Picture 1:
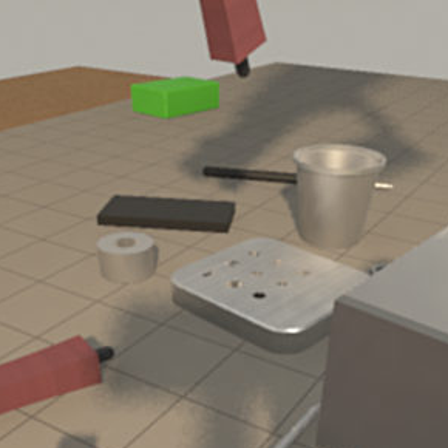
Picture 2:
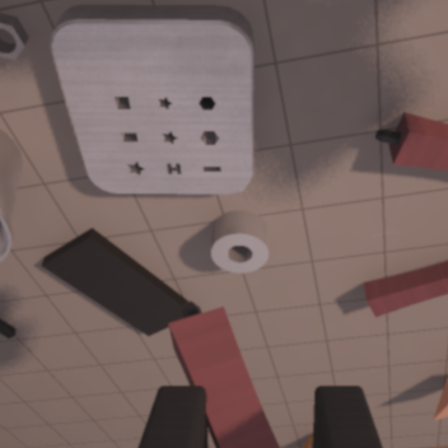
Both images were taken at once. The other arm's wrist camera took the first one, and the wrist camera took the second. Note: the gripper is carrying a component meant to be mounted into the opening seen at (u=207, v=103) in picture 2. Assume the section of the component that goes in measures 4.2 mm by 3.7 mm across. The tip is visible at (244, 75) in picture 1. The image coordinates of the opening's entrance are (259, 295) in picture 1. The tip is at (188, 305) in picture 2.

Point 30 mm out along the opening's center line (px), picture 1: (263, 205)
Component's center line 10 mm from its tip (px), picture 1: (235, 38)
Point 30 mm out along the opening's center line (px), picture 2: (200, 172)
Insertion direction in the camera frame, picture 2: [0.00, -0.78, 0.63]
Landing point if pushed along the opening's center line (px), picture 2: (205, 133)
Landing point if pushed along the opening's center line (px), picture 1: (238, 284)
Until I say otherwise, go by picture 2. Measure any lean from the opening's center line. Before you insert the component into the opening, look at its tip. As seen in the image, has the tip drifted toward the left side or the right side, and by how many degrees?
The left side, 21 degrees
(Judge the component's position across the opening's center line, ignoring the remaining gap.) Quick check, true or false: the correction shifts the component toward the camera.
True
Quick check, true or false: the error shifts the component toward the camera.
False
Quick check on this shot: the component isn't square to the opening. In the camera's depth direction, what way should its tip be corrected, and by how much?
Toward the camera, 4°
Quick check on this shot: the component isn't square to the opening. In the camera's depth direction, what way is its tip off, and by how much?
Away from the camera, 4°
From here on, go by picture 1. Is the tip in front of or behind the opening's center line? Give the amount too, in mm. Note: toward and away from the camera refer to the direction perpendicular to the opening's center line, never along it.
7 mm behind
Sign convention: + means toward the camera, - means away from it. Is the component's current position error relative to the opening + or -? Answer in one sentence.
The error is -.
